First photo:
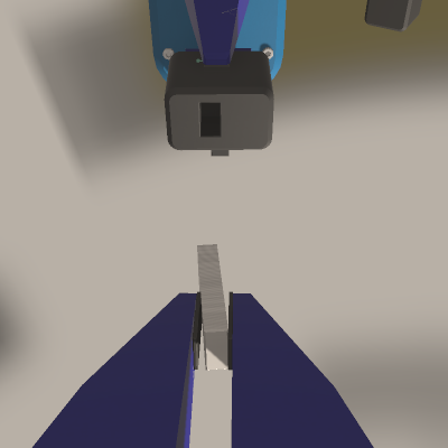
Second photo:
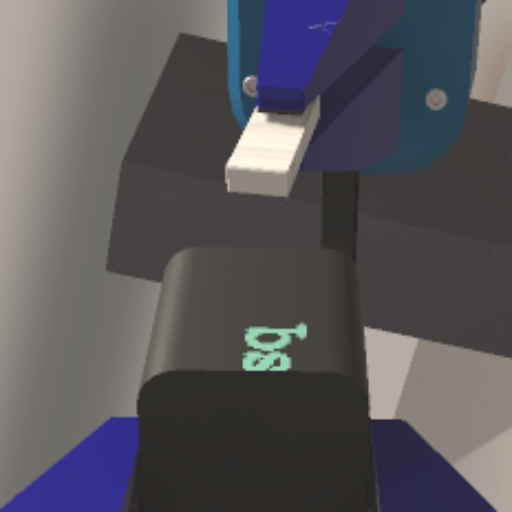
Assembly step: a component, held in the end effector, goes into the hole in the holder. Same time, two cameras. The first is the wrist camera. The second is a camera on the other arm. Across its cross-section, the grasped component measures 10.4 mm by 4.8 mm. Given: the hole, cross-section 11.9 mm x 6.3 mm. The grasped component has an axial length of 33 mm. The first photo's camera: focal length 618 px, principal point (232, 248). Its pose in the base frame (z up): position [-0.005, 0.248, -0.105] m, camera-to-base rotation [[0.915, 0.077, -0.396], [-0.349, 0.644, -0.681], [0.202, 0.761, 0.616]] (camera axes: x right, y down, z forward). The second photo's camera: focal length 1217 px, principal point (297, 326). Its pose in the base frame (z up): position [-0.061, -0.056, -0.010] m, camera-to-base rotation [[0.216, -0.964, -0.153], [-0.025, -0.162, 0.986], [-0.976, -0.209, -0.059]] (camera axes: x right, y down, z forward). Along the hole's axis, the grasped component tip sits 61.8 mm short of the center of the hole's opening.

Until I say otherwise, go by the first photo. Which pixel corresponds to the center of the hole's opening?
(209, 120)

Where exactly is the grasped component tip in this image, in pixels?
(207, 262)

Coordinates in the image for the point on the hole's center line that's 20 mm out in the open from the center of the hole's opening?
(209, 154)

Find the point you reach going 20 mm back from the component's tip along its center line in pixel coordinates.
(212, 311)

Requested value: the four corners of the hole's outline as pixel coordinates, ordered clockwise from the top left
(199, 103), (219, 103), (220, 136), (200, 136)

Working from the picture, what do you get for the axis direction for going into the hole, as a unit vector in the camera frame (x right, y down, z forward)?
[-0.02, -0.66, 0.75]

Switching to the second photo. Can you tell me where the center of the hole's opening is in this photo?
(269, 387)

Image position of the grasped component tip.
(256, 182)

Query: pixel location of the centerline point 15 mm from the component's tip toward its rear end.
(274, 142)

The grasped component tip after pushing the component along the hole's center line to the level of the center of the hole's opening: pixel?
(238, 387)

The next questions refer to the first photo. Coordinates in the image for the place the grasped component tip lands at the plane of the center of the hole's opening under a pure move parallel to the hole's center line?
(210, 130)

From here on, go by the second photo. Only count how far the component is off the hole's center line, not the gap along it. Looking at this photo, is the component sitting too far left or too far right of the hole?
It's sitting too far left.

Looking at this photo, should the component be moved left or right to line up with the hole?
It should be moved right.

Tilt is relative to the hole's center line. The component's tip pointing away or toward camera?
away

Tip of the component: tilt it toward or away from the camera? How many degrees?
Toward, 5°

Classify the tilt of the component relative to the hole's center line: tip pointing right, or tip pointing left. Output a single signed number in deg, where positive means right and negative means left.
-10

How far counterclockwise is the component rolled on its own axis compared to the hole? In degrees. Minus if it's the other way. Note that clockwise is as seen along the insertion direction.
0

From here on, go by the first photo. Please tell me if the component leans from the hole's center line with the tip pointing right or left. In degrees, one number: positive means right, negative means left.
-4

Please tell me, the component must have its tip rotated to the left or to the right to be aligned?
To the right.
